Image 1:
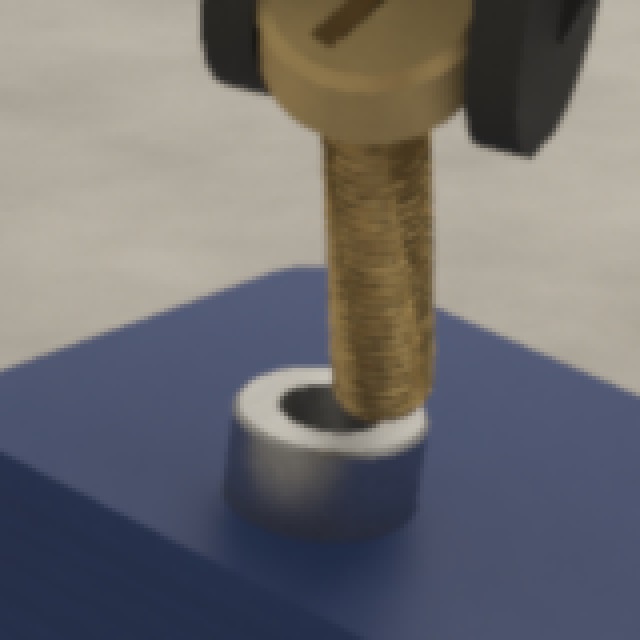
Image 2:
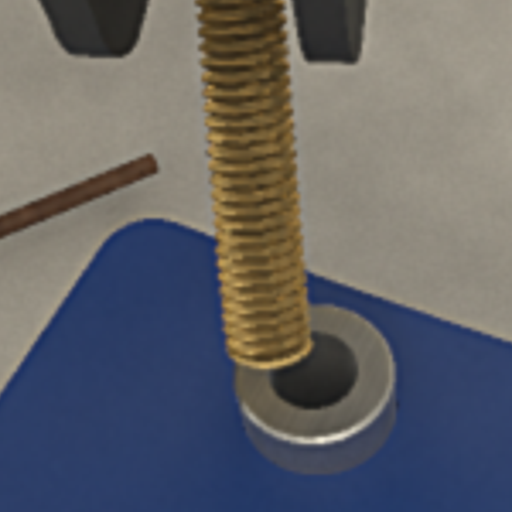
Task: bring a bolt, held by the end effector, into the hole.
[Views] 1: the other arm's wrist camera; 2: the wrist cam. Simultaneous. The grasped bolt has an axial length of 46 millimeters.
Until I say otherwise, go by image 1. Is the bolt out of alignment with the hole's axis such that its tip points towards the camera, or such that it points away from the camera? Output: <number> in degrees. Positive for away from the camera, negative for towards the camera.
33

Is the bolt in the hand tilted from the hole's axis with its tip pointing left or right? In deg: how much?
Right, 6°

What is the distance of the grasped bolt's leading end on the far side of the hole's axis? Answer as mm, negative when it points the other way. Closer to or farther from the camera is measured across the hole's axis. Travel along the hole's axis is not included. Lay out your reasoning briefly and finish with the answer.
Image 1: tip at (383, 380), hole at (332, 408)
Image 2: tip at (269, 349), hole at (313, 370)
Let g be the gap along the axis, d the offset away from image 1's camera, and s the offset to the right in image 1
s ≈ 3.6 mm
In image 1 it looks 2.5 mm out along the axis: 0.9 g + 0.43 d = 2.5
In image 2 it looks 2.4 mm out along the axis: 0.5 g - 0.87 d - 0.04 s = 2.4
Solving: g = 3.3 mm, d = -1.0 mm
Answer: -1.0
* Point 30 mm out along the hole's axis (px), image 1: (384, 40)
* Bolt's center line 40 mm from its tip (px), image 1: (374, 50)
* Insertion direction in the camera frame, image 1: [-0.15, 0.97, 0.19]
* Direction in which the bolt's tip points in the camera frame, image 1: [-0.06, 0.72, 0.69]
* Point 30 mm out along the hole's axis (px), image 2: (281, 174)
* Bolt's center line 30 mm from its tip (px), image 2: (242, 31)
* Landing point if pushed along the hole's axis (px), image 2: (273, 367)
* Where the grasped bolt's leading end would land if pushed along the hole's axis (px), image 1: (377, 420)
